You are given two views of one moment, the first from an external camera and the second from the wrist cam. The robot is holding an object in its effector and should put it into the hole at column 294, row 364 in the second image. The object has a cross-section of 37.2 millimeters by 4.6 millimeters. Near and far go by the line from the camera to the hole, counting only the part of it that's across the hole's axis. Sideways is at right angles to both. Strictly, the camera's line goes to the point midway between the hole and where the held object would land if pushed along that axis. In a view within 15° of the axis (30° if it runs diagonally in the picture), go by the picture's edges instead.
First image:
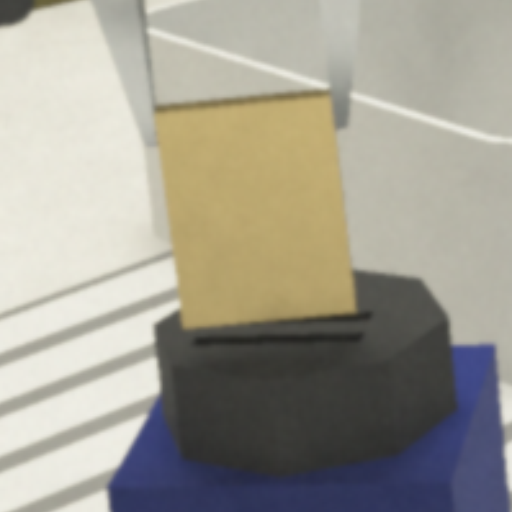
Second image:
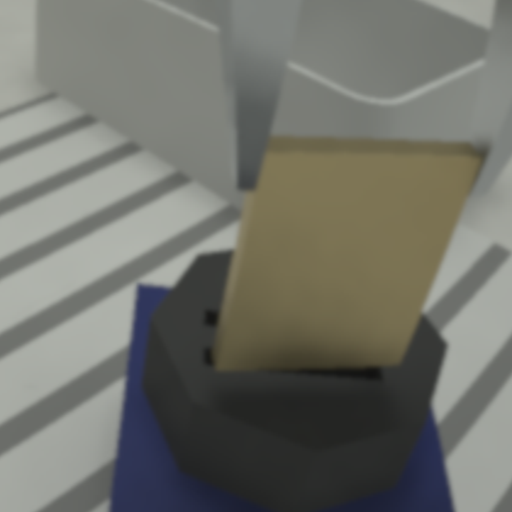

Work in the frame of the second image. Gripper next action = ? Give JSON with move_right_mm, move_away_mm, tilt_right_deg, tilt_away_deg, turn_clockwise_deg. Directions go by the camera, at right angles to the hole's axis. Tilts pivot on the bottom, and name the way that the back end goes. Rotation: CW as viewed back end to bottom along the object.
{"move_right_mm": -2.3, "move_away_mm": 6.3, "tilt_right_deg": -1, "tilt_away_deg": 4, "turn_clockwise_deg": 9}
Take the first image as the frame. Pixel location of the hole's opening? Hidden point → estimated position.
[277, 339]
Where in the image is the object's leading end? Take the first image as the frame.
[269, 316]
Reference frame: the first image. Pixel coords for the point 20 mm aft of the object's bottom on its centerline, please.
[258, 230]
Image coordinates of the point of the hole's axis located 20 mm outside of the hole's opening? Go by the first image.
[267, 251]
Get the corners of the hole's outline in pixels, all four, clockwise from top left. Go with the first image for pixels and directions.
[195, 336], [364, 332], [360, 341], [189, 345]
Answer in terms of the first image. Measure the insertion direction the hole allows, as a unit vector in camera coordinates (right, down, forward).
[0.10, 0.98, 0.19]
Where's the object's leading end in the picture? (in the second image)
[307, 360]
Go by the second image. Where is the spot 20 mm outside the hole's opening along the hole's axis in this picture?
[315, 289]
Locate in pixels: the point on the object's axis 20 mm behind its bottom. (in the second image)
[332, 285]
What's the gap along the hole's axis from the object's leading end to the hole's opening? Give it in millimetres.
8 mm
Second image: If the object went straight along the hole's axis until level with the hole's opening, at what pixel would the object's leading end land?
[299, 388]
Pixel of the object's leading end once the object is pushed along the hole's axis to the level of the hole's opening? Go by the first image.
[273, 351]
